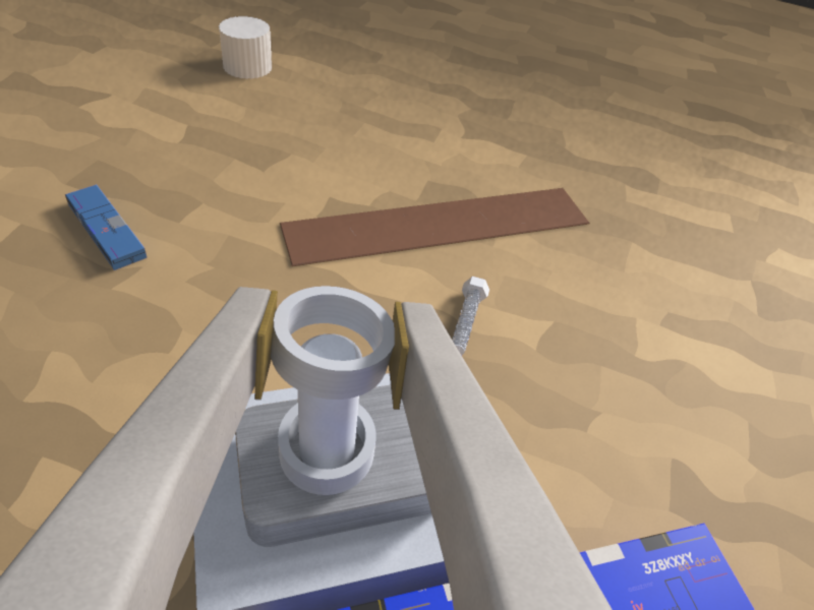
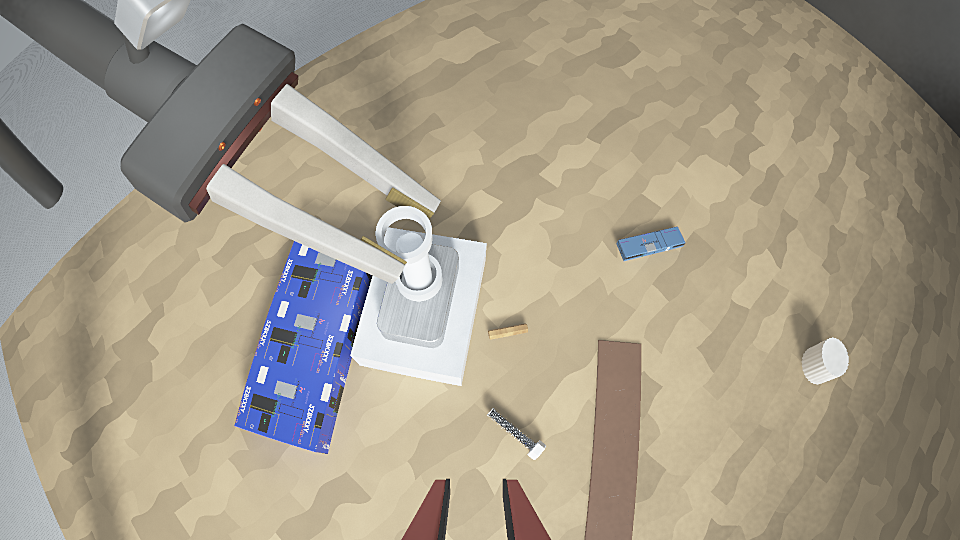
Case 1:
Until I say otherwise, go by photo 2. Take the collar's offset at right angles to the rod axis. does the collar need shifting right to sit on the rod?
yes

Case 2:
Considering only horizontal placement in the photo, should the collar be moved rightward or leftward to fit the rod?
It should be moved rightward.

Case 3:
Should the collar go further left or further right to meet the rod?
right

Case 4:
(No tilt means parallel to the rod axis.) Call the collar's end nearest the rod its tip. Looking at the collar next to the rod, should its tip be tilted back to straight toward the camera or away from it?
Its tip should be tilted back toward the camera.

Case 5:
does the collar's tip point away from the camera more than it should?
yes

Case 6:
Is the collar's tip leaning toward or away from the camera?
It's leaning away from the camera.

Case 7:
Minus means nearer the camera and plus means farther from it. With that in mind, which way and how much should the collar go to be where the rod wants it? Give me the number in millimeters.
-2 mm
